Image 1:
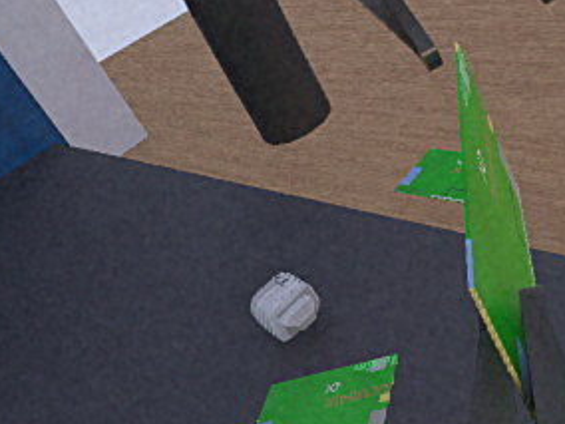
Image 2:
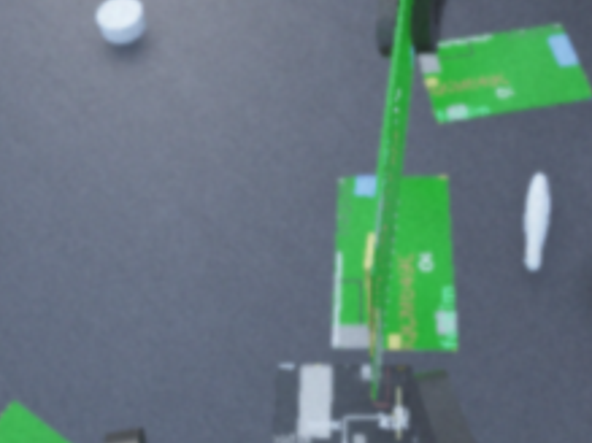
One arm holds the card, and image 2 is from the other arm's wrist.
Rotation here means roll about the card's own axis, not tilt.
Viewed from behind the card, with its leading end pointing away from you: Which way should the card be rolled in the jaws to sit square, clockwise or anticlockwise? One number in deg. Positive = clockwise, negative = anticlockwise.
12.8
